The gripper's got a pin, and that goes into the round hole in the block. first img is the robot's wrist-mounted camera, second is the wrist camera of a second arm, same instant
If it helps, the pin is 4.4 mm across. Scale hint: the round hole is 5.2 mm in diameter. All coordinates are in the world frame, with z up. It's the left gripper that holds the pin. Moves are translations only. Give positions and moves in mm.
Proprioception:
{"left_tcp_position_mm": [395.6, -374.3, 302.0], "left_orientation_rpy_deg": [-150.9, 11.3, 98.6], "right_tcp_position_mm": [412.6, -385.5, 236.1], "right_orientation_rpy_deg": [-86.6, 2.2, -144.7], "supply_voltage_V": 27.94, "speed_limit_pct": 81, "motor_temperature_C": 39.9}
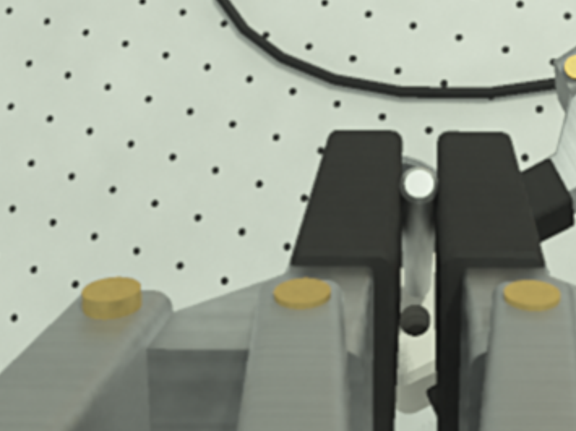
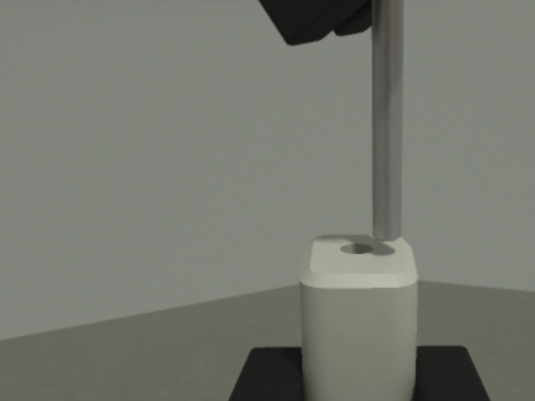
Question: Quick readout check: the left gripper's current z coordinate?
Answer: 302.0 mm
